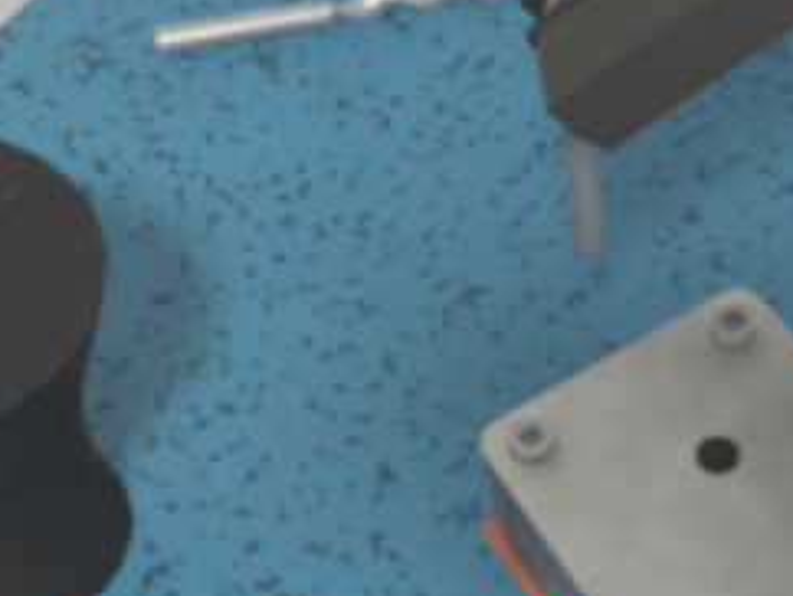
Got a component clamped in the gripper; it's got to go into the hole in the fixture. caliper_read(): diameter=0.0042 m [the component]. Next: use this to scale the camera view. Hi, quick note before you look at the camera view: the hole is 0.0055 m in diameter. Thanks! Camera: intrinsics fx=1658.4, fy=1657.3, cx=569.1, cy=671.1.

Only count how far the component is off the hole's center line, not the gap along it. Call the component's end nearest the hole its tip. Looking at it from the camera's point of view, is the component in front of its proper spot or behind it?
behind
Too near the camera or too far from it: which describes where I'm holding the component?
Too far from it.
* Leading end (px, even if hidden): (589, 243)
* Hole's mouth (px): (717, 455)
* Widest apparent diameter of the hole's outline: 47 px
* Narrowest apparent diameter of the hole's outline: 39 px
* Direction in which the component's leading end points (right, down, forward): [0.08, 0.43, 0.90]
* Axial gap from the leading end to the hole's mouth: 6.7 mm
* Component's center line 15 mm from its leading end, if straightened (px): (578, 157)
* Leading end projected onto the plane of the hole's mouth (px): (594, 278)
